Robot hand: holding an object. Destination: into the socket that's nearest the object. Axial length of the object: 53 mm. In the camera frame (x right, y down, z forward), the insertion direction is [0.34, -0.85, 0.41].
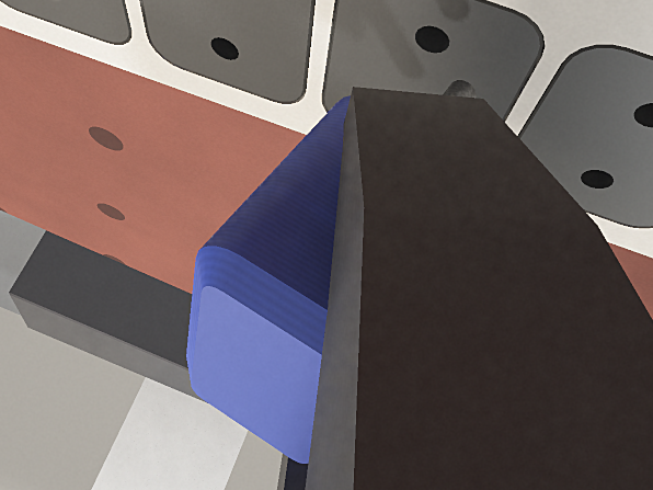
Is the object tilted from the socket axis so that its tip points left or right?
right
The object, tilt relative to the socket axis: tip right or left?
right
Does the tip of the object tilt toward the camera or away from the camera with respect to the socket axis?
away
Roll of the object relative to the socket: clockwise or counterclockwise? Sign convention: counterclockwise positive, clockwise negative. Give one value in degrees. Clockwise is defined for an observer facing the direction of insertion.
-1
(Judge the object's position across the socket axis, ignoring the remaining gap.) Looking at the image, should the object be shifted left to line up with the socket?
Yes
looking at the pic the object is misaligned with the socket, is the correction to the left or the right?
to the left
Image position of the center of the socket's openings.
[418, 79]
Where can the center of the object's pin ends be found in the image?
[441, 135]
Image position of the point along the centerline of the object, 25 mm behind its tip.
[370, 234]
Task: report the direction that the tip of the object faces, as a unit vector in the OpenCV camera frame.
[0.50, -0.65, 0.57]
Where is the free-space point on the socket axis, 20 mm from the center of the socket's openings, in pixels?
[382, 175]
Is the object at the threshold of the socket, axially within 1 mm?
no
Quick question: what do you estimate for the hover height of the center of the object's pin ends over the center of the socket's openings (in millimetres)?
9.4
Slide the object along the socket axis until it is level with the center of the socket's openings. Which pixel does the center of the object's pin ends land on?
[456, 92]
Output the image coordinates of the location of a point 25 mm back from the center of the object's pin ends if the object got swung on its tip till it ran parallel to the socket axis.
[395, 269]
